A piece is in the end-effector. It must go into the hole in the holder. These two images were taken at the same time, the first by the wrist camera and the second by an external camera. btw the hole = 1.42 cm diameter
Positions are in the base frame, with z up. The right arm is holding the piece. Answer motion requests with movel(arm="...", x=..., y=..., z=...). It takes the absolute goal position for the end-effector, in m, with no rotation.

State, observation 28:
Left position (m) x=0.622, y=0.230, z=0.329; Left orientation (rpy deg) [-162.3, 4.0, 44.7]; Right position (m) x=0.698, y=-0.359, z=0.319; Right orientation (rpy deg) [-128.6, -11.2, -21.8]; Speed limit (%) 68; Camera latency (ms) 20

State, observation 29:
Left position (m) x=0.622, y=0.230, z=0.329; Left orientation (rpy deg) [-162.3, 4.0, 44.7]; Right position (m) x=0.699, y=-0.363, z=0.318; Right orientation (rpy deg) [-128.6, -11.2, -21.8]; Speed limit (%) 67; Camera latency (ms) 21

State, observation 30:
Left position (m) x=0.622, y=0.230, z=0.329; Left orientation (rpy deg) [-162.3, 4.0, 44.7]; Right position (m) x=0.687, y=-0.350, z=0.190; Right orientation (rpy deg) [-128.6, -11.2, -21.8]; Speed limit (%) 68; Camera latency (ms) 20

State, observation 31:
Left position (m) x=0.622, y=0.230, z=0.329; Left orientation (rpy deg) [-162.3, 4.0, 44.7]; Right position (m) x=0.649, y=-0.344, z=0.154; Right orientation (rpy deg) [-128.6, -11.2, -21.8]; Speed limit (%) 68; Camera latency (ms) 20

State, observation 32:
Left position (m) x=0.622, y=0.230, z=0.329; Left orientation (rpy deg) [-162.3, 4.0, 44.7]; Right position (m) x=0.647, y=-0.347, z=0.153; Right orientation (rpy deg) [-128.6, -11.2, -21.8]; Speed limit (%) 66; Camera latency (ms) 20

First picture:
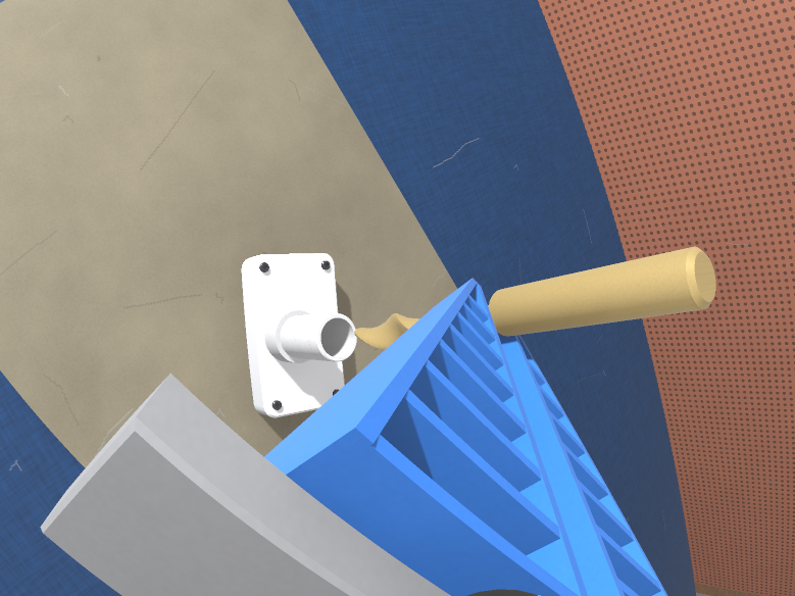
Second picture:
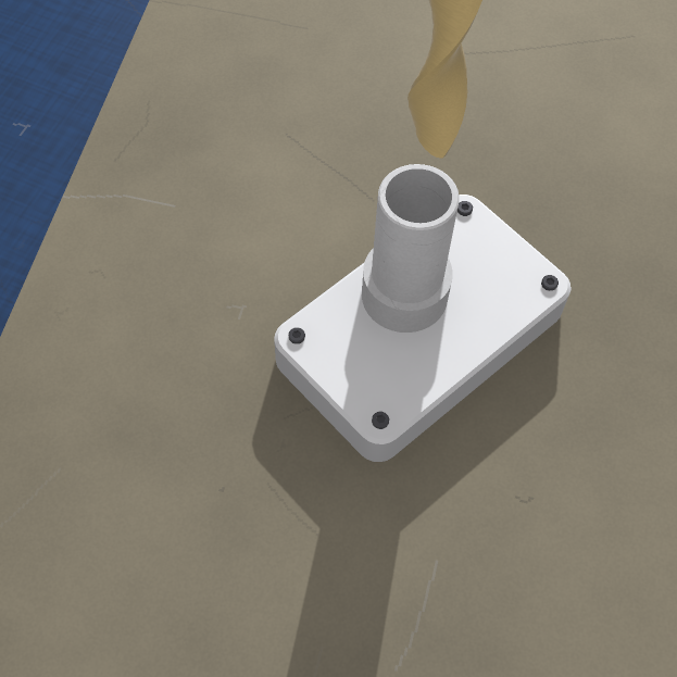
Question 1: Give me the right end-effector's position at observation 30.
x=0.687, y=-0.350, z=0.190
